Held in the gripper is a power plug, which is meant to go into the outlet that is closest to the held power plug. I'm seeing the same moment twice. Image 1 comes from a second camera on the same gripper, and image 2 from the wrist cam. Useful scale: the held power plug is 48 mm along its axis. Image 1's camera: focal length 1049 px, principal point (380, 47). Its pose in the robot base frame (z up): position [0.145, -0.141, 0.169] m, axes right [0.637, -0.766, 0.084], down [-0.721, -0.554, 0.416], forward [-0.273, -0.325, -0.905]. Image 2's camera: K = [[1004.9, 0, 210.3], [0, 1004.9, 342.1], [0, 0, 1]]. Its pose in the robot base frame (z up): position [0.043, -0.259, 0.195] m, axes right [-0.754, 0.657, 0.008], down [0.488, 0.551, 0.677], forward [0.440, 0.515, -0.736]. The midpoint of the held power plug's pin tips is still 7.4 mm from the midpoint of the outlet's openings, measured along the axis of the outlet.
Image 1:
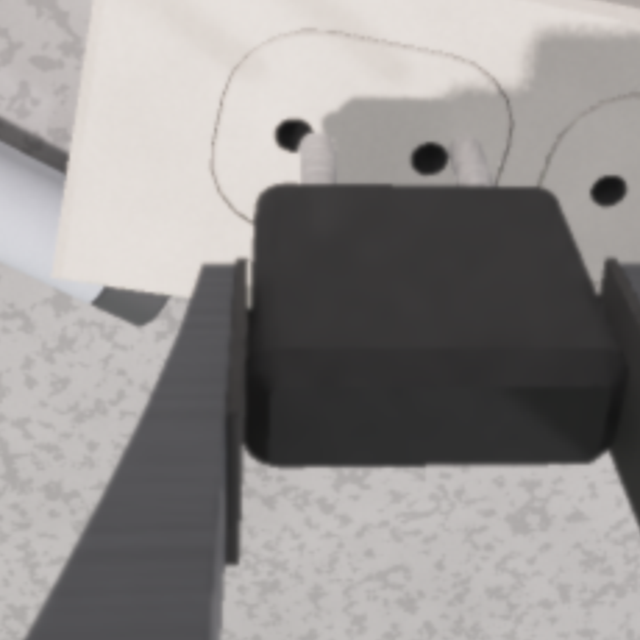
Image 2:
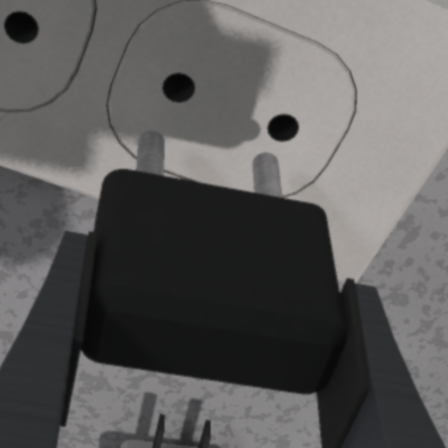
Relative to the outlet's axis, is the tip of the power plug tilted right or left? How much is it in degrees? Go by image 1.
0 deg
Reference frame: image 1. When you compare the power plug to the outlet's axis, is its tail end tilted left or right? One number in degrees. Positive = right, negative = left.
0
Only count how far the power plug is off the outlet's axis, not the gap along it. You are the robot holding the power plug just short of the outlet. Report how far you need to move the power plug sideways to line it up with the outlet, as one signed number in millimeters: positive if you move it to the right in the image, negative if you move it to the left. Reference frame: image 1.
-4 mm
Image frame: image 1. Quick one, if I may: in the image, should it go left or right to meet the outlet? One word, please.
left
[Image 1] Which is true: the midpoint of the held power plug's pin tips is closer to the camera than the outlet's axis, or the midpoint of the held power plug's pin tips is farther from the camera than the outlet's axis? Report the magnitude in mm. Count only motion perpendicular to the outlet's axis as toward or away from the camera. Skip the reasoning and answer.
4 mm closer
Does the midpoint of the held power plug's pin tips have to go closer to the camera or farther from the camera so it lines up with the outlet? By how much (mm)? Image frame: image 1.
4 mm farther
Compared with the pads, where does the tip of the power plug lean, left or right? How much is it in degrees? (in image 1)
1 deg right
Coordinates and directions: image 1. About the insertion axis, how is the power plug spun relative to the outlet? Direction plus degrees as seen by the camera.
CCW 10°
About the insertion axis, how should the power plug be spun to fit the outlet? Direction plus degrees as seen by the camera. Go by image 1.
CW 10°
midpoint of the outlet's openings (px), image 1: (362, 147)
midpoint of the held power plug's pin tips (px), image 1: (391, 146)
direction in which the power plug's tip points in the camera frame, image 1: [-0.08, -0.42, 0.91]
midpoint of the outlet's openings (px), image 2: (231, 108)
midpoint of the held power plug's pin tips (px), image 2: (208, 151)
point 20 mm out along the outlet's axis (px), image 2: (234, 175)
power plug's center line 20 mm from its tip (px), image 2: (210, 223)
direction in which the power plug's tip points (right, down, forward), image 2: [-0.01, -0.68, 0.73]
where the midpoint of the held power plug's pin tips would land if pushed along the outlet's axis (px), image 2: (208, 127)
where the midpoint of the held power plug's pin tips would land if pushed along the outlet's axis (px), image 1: (386, 119)
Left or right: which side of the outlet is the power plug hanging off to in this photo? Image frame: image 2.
left
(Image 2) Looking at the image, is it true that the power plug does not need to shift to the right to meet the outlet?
No
